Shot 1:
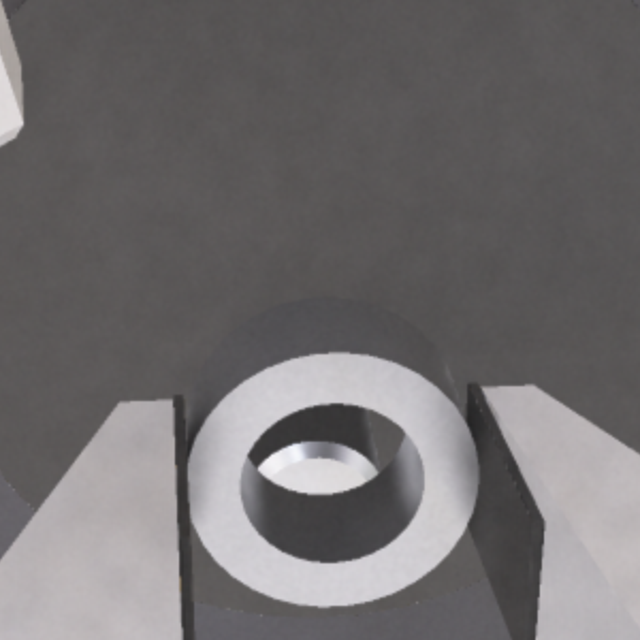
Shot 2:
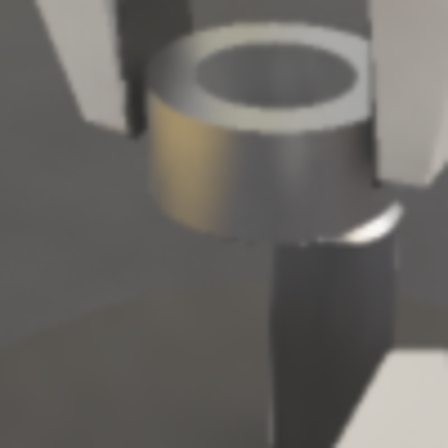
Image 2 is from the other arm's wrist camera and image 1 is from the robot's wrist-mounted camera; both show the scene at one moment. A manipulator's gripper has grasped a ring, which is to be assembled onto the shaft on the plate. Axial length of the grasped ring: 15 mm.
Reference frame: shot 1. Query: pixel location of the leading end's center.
[322, 420]

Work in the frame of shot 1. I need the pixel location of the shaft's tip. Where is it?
[316, 510]

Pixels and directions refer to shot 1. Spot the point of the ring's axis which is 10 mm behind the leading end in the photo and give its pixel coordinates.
[329, 464]

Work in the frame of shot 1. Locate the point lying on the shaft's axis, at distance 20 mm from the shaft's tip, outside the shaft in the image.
[326, 597]

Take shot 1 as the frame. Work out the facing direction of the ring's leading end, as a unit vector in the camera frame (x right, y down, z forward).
[-0.01, -0.45, 0.89]

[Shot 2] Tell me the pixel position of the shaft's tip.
[334, 198]

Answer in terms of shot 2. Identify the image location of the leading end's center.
[275, 183]

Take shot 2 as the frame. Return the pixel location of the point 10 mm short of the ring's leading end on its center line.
[275, 109]

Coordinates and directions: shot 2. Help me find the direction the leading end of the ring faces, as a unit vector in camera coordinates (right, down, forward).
[-0.04, 0.83, 0.56]

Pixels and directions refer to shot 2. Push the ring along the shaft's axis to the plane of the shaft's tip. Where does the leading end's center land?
[276, 263]

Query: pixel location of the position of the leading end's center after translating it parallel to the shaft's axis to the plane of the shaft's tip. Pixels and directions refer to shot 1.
[316, 378]

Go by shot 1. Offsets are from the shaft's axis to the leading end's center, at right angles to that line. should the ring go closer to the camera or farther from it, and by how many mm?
farther from the camera, 18.2 mm

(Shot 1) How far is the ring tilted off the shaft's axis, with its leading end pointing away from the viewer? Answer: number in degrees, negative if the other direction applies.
-2

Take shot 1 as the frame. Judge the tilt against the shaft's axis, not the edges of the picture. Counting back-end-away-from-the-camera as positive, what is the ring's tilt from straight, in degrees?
2 degrees

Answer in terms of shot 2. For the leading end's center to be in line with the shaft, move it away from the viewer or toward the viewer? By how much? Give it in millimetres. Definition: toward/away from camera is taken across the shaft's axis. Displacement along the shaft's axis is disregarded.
Away, 16.7 mm
